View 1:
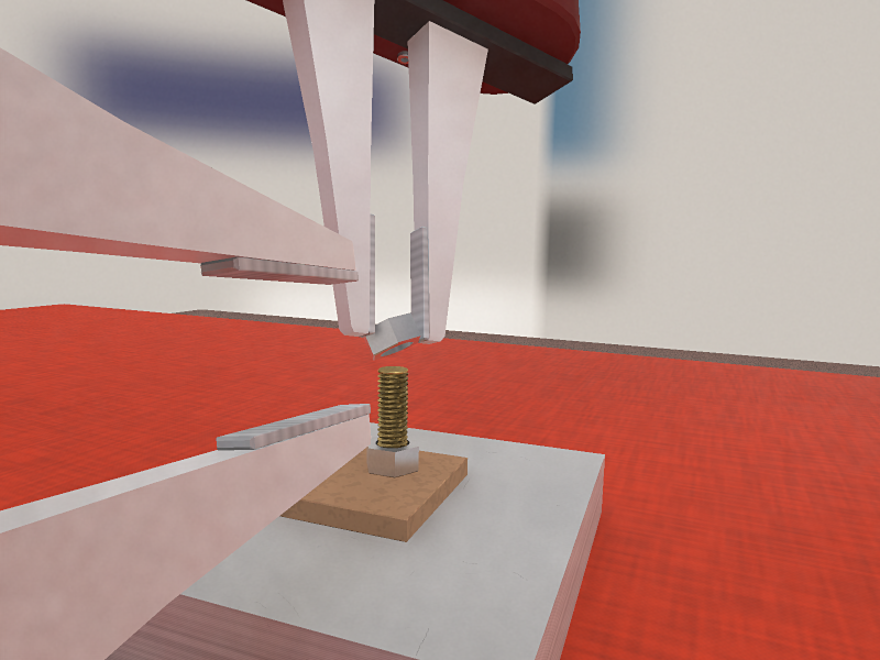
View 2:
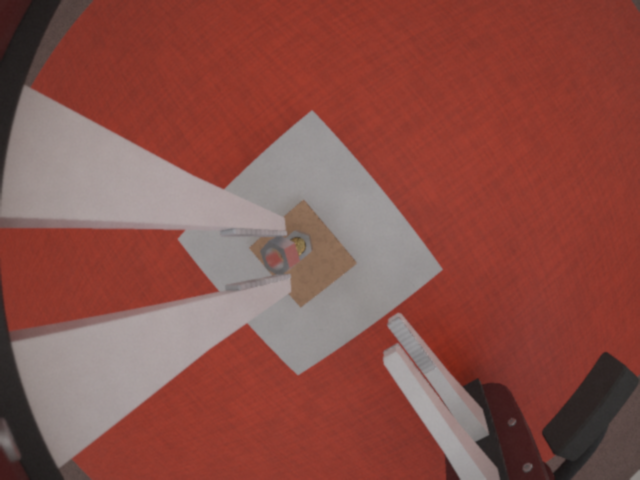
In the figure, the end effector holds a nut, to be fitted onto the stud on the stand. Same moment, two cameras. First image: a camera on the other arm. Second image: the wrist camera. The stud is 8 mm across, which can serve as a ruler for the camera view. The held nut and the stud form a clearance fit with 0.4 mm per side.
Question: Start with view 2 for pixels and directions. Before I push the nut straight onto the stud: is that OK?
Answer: Not yet. Swing the nut's rear end 27° to the right and 13° toward the top of the picture, pivoting on its leading end. Move the nut 1 mm to the right and 1 mm toward the bottom of the picture. Then push it straight on.
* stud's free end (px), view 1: (393, 369)
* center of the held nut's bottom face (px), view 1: (396, 349)
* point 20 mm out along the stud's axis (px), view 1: (393, 290)
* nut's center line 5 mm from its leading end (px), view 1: (389, 331)
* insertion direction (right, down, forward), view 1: [-0.02, 0.99, 0.15]
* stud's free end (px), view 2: (289, 253)
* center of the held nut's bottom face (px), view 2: (285, 252)
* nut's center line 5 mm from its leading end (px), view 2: (277, 257)
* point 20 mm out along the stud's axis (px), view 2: (278, 264)
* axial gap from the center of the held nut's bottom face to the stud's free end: 5 mm
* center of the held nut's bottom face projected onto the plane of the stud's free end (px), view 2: (287, 250)
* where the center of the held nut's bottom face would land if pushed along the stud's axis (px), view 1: (396, 368)

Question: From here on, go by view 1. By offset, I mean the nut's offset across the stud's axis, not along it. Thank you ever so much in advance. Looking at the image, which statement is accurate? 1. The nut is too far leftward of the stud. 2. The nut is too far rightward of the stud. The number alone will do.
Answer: 2

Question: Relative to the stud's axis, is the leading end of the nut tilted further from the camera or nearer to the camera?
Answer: nearer
